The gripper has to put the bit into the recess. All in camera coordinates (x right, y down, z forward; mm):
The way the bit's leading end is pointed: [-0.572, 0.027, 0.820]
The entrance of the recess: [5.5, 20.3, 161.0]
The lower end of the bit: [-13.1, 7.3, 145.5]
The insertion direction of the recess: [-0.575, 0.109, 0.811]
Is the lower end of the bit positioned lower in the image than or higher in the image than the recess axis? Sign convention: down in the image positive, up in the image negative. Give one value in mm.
-13
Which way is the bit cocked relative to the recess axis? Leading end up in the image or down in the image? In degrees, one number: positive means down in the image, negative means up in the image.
-5
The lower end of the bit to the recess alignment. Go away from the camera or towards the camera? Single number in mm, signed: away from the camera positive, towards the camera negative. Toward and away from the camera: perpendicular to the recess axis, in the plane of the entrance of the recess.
24
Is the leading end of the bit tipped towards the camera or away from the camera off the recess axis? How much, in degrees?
0°
